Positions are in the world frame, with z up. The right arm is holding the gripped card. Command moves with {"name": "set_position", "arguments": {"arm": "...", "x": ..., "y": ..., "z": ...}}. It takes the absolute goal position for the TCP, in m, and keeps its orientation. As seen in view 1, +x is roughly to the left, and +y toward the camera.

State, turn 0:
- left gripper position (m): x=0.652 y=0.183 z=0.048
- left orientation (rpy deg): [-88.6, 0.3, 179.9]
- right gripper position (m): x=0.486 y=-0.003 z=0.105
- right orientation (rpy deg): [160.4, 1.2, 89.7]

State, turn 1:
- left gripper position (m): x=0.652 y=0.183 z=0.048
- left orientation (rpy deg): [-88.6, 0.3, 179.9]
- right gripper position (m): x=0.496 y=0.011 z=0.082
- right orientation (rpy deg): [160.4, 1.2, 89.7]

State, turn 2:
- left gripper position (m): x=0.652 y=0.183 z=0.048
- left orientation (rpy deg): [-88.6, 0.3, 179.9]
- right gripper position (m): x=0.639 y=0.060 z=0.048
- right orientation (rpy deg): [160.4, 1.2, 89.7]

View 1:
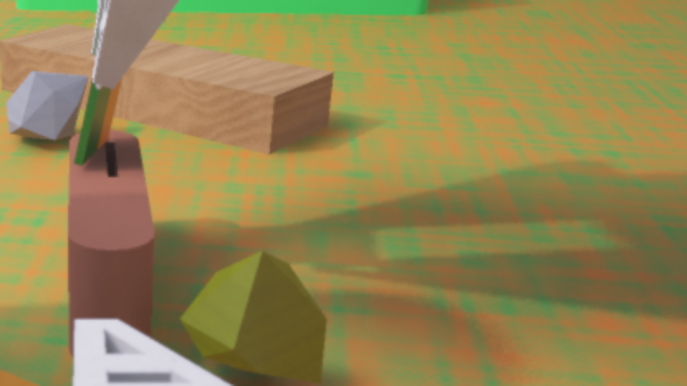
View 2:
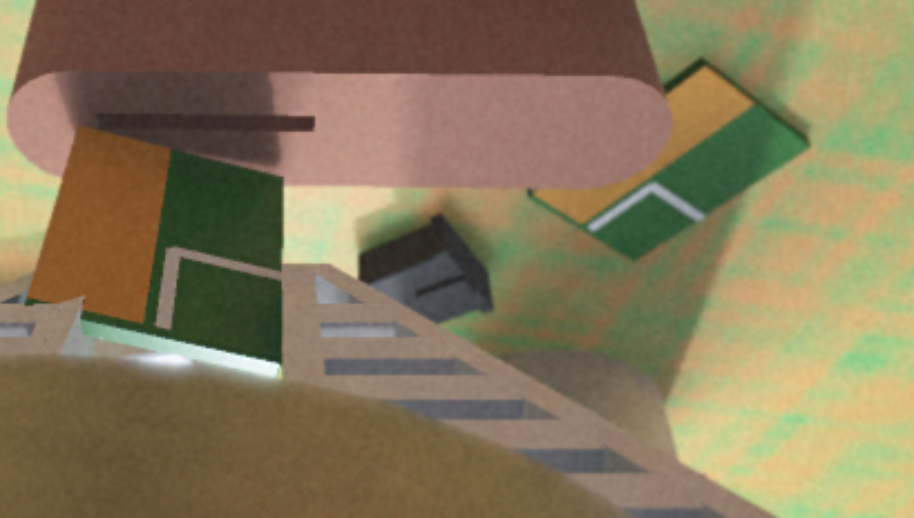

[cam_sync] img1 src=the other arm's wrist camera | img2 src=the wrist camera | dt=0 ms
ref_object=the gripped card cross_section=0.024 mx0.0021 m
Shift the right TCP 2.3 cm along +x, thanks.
{"name": "set_position", "arguments": {"arm": "right", "x": 0.662, "y": 0.060, "z": 0.048}}
